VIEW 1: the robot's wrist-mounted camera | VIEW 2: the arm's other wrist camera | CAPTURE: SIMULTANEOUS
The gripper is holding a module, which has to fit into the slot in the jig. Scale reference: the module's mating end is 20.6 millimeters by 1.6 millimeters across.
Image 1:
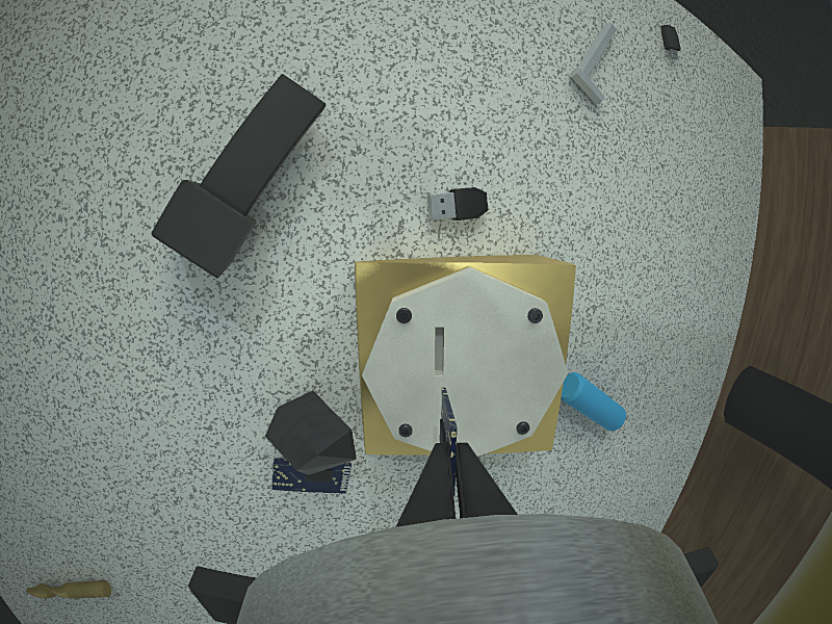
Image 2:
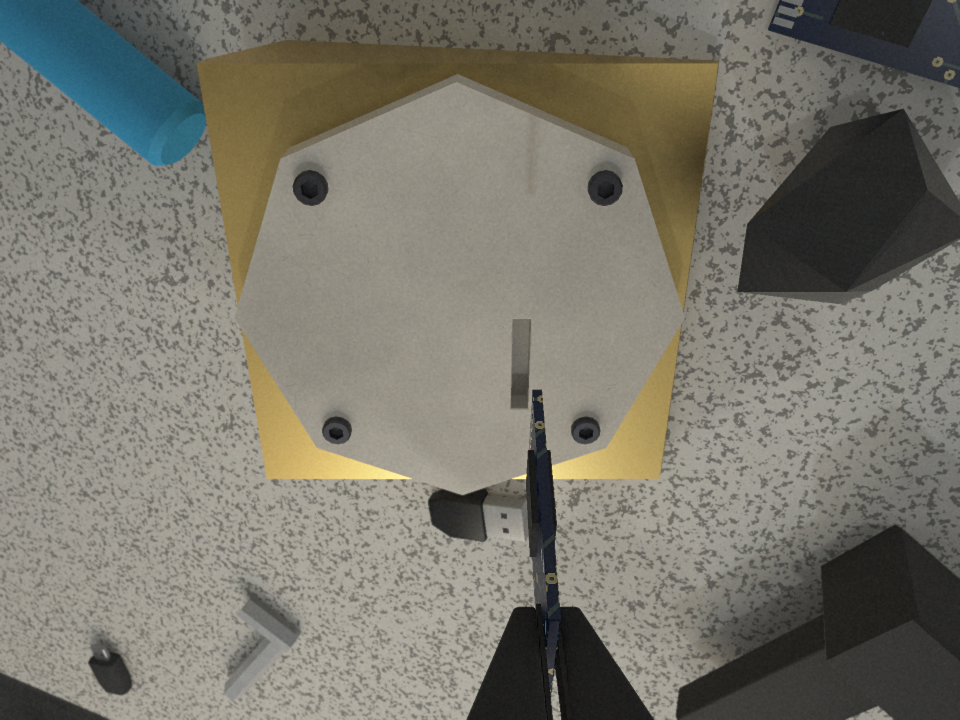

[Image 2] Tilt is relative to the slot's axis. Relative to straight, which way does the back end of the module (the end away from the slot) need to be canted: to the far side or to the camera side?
Camera side
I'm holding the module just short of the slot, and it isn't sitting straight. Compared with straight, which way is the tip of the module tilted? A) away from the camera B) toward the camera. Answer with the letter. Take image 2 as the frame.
B
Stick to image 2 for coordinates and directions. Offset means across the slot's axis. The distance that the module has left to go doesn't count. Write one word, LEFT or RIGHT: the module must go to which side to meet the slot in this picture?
LEFT
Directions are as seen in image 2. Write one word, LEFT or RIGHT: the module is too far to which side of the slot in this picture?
RIGHT
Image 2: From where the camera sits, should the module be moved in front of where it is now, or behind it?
behind
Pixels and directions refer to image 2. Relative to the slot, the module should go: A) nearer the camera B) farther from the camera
B
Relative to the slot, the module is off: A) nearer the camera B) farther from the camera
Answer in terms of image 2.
A
